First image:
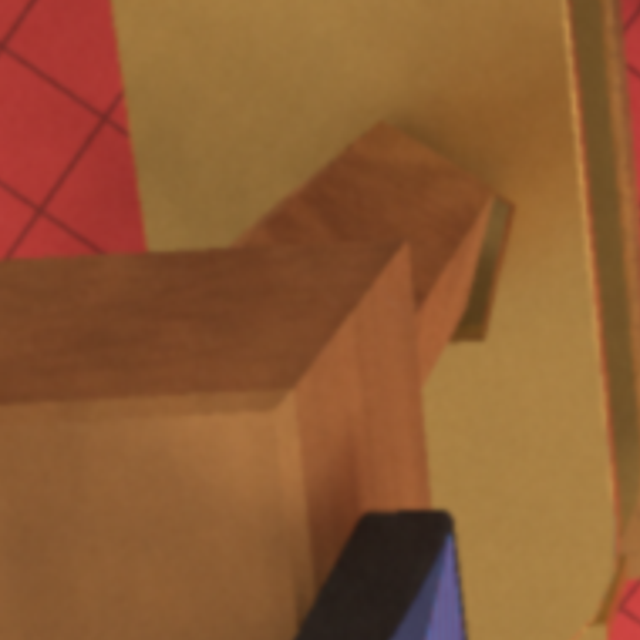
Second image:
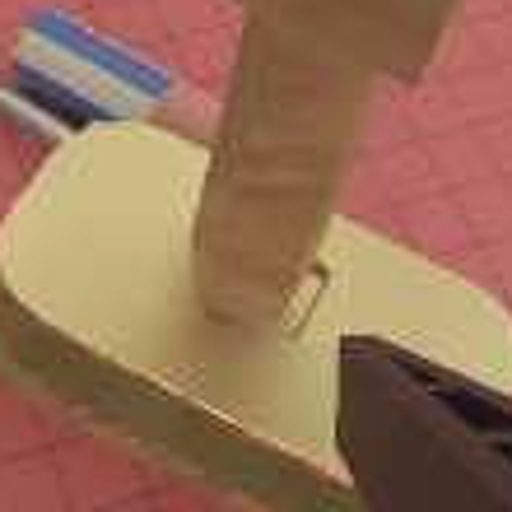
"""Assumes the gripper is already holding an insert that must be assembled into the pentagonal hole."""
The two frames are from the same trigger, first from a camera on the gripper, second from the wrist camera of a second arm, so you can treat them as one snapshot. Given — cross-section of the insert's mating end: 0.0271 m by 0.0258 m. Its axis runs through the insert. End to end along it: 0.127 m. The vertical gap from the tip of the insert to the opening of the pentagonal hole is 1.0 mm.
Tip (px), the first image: (391, 228)
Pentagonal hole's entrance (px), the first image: (401, 249)
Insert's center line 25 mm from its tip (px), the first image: (349, 279)
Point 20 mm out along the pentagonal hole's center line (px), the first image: (358, 292)
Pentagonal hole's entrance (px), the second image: (260, 278)
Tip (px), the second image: (247, 271)
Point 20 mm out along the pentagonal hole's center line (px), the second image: (277, 227)
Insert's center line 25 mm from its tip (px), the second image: (270, 200)
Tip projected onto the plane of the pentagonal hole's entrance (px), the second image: (246, 273)
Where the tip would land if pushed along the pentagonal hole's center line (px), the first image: (393, 226)
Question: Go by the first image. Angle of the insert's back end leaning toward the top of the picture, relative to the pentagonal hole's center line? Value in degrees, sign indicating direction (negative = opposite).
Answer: 0
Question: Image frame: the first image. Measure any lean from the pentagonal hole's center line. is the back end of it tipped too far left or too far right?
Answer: right
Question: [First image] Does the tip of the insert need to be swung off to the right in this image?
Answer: Yes.
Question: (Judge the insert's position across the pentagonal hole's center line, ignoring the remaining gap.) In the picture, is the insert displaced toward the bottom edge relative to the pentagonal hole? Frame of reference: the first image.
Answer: No
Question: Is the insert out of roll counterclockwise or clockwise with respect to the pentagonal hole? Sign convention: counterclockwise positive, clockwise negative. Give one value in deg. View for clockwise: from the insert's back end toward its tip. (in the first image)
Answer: -1
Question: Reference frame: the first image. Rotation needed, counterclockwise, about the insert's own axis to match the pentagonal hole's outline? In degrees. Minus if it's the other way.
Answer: 1
